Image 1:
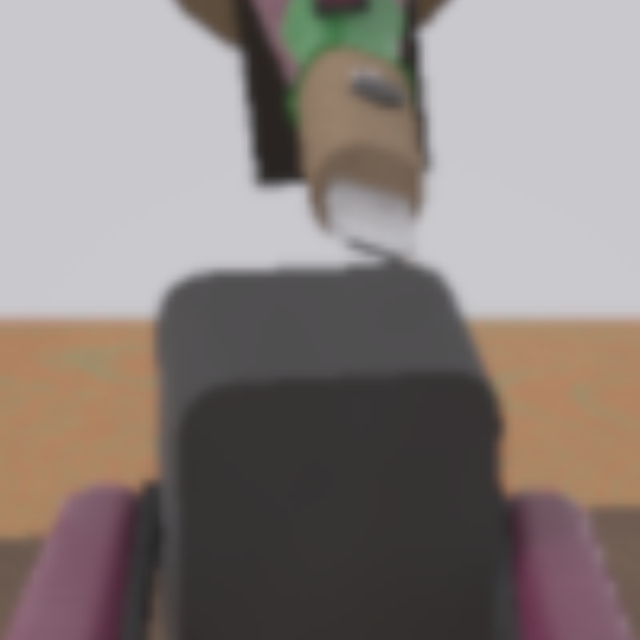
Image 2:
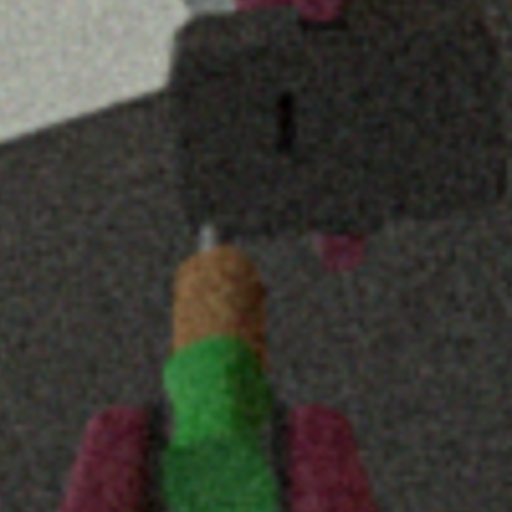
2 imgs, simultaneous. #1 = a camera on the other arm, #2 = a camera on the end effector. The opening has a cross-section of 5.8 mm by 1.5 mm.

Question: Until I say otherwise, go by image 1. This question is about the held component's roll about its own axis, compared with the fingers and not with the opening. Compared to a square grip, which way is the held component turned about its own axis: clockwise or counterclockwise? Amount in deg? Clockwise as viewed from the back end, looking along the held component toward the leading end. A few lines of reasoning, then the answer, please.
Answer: Across its leading end, its midline runs from (349, 243) to (402, 259)
Square in the fingers, that would run from (347, 254) to (404, 248)
So it's rolled about 25° counterclockwise
Final answer: counterclockwise, 25 deg
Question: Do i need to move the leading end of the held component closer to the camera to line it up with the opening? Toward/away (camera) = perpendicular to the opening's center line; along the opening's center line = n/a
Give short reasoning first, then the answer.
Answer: Image 1: leading end at (375, 251), opening at (279, 423)
Image 2: leading end at (220, 244), opening at (287, 126)
Let g be the gap along the axis, d the offset away from image 1's camera, and s the offset to the right in image 1
s ≈ 9.1 mm
In image 1 it looks 9.1 mm out along the axis: 0.46 g - 0.89 d + 0.05 s = 9.1
In image 2 it looks -6.7 mm across the axis (right is positive): 0.97 d - 0.25 s = -6.7
Solving: g = 10.0 mm, d = -4.6 mm
Final answer: no
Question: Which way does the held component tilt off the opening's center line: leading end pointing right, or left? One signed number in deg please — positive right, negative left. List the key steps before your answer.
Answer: Leading end at (375, 251)
30 mm back along its center line: (351, 89)
If it were straight, that would be at (315, 92)
The difference has a component of 35.8 px right
At about 13.59 px/mm, that's 35.8 / 13.59 = 2.6 mm
Its back end leans asin(2.6 / 30) = 5° that way, so its leading end points left
Final answer: -5
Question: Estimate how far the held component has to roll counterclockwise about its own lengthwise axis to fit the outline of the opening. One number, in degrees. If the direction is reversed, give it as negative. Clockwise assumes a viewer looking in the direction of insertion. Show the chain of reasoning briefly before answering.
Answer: Across its leading end, its midline runs from (349, 243) to (402, 259)
Matched to the opening, that would run from (347, 251) to (404, 251)
So it's rolled about 19° counterclockwise
Final answer: -19
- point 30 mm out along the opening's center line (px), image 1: (229, 236)
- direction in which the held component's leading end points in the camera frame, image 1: [0.05, 0.49, -0.87]
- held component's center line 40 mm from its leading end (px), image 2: (219, 460)
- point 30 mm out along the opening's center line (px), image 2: (294, 227)
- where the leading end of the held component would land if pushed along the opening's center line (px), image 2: (221, 210)
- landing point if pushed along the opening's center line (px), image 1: (400, 315)
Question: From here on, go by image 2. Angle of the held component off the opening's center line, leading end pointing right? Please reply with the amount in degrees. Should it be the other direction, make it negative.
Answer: 0
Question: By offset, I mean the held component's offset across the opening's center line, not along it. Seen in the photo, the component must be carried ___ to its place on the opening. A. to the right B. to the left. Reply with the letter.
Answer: A
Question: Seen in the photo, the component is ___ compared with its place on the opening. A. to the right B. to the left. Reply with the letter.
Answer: B
